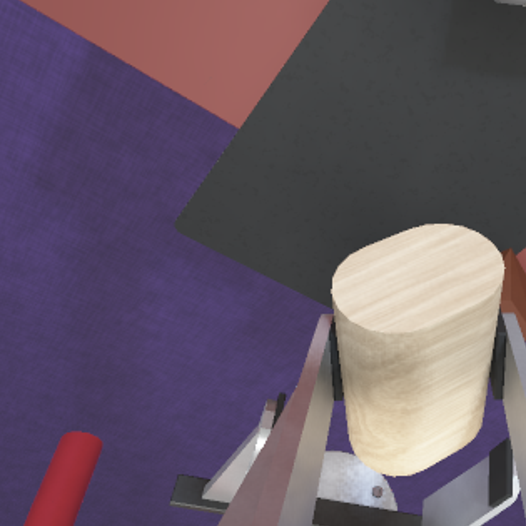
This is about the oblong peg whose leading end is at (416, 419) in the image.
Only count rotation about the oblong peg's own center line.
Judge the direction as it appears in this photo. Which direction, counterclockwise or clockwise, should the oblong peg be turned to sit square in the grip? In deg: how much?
clockwise, 32°
